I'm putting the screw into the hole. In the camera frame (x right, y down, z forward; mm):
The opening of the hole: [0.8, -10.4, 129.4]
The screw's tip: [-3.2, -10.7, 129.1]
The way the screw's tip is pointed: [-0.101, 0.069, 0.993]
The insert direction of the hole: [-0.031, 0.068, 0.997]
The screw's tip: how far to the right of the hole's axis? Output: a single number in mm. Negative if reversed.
-4.0
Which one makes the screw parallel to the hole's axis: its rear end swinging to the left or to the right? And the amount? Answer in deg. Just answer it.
left, 4.0°
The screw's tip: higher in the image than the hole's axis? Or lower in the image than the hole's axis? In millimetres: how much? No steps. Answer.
higher, 0.3 mm
